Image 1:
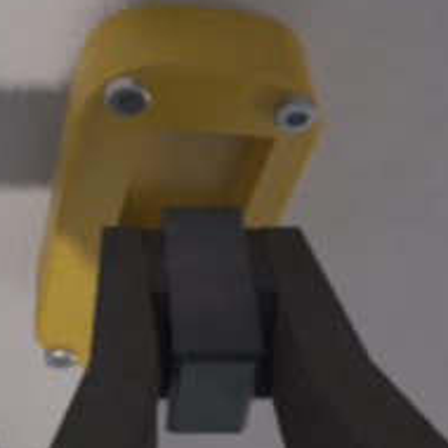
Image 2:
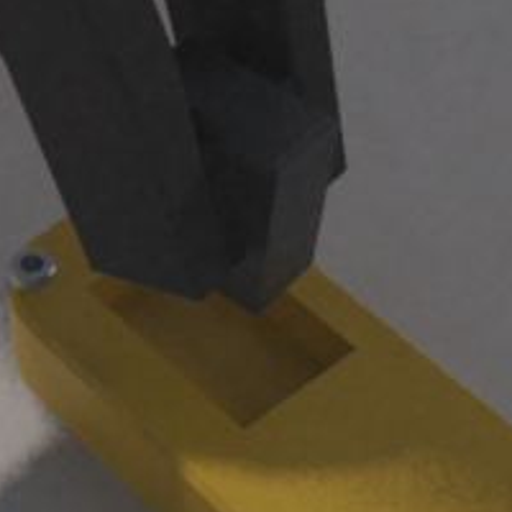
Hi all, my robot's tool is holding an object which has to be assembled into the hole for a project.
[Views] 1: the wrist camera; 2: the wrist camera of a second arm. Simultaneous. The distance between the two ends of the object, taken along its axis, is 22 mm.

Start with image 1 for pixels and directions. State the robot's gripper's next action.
Roll the object 9 degrees clockwise, as seen from its back end. Then slide it straight in.
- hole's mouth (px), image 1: (188, 194)
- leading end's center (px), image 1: (195, 245)
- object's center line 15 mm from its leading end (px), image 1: (206, 344)
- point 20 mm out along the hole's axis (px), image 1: (202, 316)
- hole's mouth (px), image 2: (219, 317)
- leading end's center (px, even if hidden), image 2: (214, 252)
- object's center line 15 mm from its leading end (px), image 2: (225, 151)
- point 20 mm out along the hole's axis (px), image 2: (234, 193)
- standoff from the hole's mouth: 0.0100 m
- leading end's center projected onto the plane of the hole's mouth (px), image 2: (208, 311)
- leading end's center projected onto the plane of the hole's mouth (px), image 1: (188, 187)
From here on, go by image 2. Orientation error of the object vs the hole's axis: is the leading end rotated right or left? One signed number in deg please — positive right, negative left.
0
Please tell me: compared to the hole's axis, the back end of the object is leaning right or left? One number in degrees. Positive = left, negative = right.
0
